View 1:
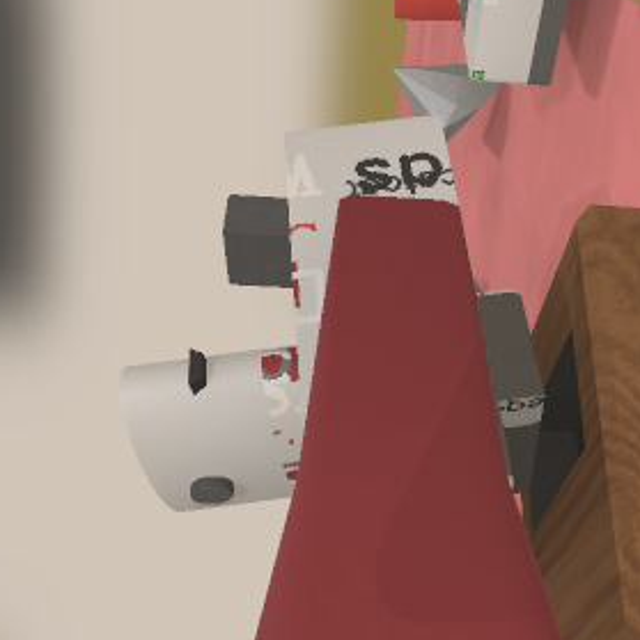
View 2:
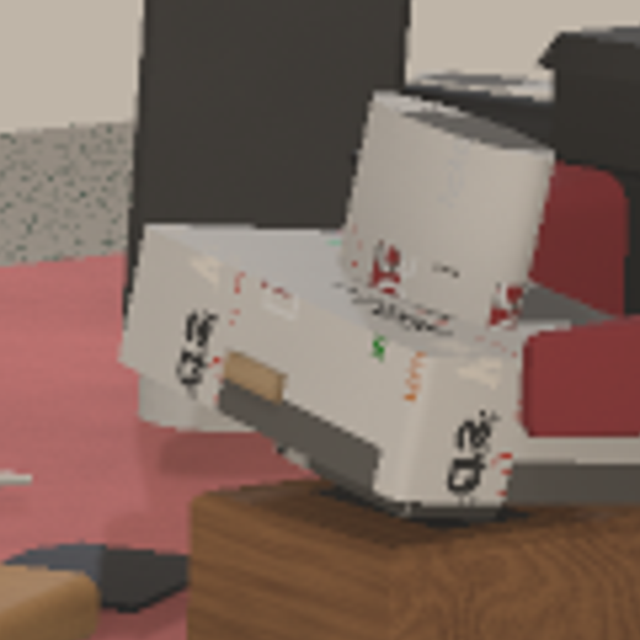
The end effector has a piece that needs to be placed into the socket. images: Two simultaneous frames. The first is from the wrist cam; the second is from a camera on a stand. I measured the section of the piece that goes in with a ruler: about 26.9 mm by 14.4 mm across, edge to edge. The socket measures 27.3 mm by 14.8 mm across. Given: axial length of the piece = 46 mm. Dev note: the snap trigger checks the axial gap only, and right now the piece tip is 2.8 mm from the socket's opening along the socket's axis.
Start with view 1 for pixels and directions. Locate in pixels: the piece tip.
x=525, y=395
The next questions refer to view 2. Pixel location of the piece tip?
x=383, y=485
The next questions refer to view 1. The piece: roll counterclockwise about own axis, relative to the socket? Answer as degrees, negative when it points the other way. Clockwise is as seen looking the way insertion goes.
+1
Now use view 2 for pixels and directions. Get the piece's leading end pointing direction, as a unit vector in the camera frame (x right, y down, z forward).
[-0.15, 0.95, 0.29]
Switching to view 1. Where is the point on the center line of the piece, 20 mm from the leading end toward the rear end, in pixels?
x=365, y=416
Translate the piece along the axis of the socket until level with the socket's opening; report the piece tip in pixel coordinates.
x=547, y=396
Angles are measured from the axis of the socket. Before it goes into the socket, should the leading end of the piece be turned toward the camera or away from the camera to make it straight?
away
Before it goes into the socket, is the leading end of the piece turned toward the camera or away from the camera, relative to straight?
toward
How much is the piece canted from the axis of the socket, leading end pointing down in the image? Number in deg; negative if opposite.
-10
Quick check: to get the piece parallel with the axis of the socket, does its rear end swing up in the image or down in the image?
up
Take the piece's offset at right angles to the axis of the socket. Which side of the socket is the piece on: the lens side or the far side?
the far side
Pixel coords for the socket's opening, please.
x=550, y=438
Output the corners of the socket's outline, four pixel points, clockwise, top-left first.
x=572, y=327, x=585, y=448, x=532, y=534, x=524, y=430
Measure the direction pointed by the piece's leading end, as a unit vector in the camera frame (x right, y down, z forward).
[0.99, -0.13, 0.03]
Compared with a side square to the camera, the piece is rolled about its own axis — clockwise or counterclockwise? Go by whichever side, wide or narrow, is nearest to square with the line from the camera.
counterclockwise
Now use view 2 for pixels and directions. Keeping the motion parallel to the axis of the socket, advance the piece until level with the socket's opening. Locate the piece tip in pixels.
x=382, y=508
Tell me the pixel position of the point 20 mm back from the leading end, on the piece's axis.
x=417, y=329
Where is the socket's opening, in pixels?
x=420, y=503
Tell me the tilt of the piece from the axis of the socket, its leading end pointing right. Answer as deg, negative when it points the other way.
-11
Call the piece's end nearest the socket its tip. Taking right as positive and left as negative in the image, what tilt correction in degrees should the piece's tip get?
11°
